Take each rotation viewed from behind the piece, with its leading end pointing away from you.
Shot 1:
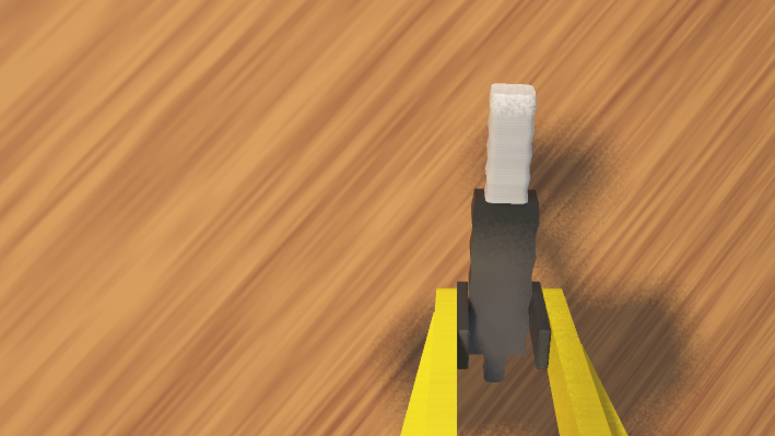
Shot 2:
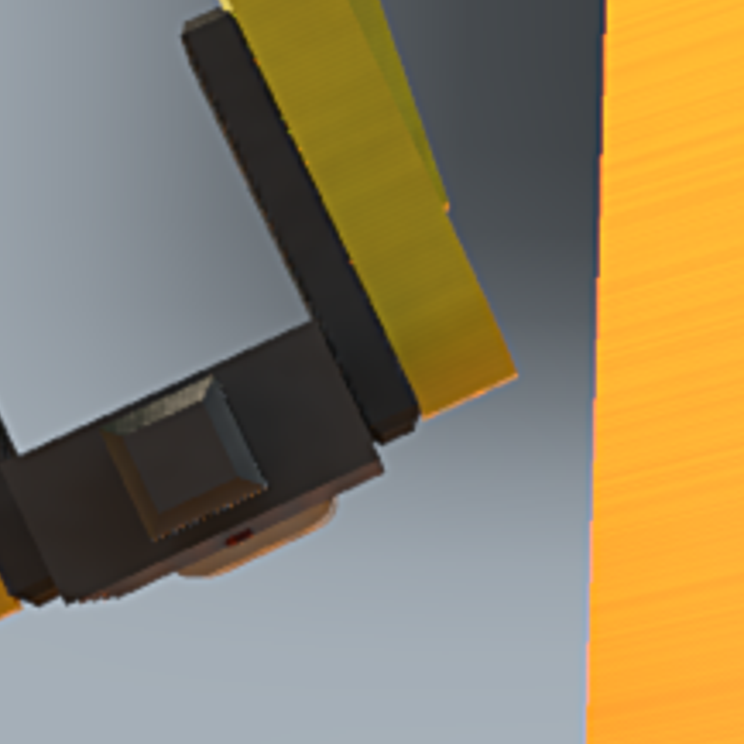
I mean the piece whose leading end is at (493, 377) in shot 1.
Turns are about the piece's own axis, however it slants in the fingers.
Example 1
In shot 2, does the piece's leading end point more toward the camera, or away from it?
toward
